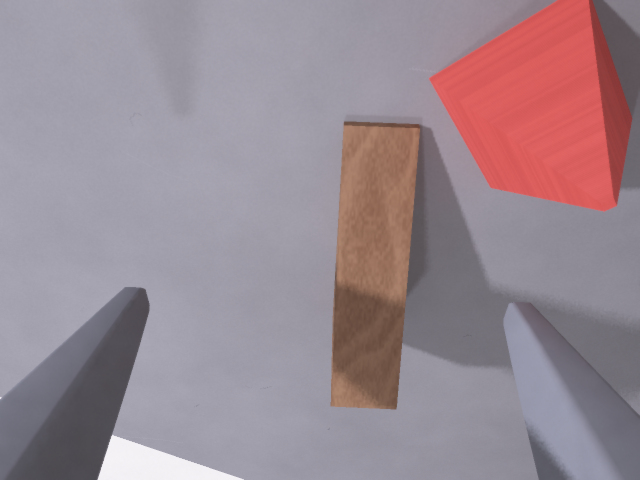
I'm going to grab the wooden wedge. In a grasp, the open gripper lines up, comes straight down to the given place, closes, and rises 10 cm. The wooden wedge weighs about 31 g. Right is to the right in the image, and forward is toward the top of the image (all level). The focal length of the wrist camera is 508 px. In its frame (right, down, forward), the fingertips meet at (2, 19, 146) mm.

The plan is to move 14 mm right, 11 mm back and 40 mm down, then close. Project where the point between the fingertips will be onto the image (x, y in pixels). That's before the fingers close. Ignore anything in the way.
(366, 247)

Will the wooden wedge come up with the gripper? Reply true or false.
true

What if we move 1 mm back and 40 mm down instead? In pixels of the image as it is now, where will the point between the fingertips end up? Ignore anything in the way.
(328, 223)

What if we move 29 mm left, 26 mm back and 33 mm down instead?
(249, 288)

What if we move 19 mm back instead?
(326, 346)

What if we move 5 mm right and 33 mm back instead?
(341, 376)
